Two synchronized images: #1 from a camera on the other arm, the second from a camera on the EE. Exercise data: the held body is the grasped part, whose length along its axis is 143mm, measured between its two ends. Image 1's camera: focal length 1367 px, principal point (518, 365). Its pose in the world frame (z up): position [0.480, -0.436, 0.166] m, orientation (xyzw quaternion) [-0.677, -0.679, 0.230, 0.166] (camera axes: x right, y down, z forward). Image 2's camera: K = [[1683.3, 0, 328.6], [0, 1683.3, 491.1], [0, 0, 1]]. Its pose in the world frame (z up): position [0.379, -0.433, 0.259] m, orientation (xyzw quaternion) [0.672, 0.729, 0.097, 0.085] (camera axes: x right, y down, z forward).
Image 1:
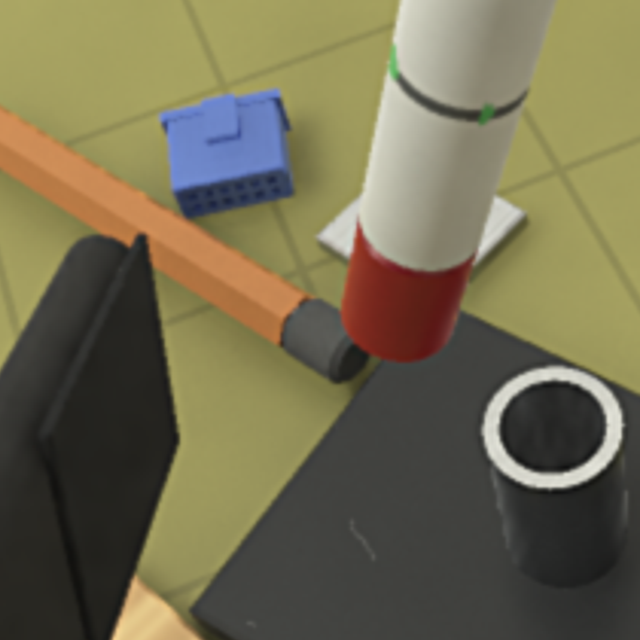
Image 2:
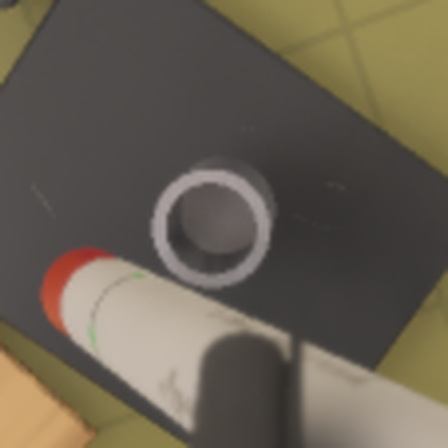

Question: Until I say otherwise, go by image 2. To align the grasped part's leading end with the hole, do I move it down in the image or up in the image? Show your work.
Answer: Leading end at (85, 292), hole at (211, 229)
Gap along the axis ≈ 29.1 mm
Pushed straight in, it lands at (114, 261)
Its miss has a component of 32.8 px down in the image
Scale that way ≈ 7.58 px/mm
Offset = 32.8 / 7.58 = 4.3 mm
Answer: up

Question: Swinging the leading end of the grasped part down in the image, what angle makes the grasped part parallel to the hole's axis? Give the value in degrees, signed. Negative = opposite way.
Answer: -2

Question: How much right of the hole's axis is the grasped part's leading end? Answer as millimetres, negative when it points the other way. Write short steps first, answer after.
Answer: Leading end at (85, 292), hole at (211, 229)
Gap along the axis ≈ 29.1 mm
Pushed straight in, it lands at (114, 261)
Its miss has a component of 97.3 px left
Scale that way ≈ 7.55 px/mm
Offset = 97.3 / 7.55 = 12.9 mm
Answer: -12.9

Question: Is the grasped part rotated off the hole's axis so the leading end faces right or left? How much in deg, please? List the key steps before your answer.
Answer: Leading end at (85, 292)
50 mm back along its center line: (186, 353)
If it were straight, that would be at (9, 374)
The difference has a component of 173.8 px right
At about 11.36 px/mm, that's 173.8 / 11.36 = 15.3 mm
Its tail end leans asin(15.3 / 50) = 18° that way, so its leading end points left
Answer: left, 18 degrees
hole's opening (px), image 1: (552, 426)
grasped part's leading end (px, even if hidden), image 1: (396, 321)
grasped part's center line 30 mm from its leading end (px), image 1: (456, 85)
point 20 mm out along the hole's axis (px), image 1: (539, 325)
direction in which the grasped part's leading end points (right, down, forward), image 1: [-0.22, 0.56, 0.80]
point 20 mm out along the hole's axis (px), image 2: (201, 246)
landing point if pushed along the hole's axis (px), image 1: (438, 470)
